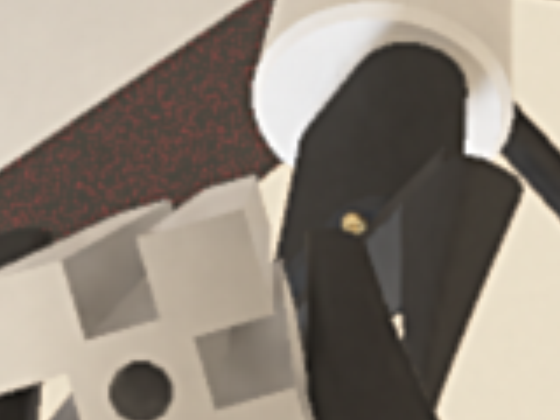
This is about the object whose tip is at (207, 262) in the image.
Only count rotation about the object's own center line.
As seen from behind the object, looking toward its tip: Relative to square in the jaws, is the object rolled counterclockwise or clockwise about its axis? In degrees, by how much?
15.9° counterclockwise
